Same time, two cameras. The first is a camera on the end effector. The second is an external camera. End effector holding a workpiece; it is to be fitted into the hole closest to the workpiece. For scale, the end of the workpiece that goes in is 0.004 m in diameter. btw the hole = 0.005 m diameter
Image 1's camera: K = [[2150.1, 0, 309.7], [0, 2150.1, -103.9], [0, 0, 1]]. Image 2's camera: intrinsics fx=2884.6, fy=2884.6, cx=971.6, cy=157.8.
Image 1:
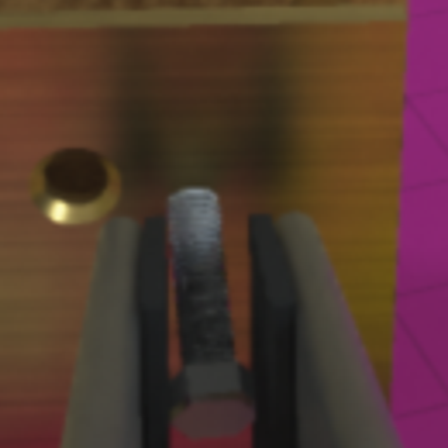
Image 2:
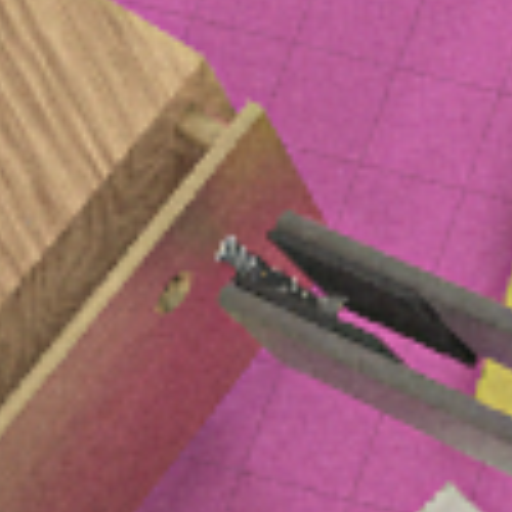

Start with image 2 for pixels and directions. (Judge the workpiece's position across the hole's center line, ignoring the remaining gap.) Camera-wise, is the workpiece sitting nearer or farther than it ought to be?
farther

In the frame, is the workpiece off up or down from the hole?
up

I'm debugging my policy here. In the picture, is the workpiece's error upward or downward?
Upward

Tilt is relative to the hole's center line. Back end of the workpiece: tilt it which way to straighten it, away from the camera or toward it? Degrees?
Toward the camera, 22°

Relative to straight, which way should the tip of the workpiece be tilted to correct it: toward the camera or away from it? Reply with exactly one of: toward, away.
away
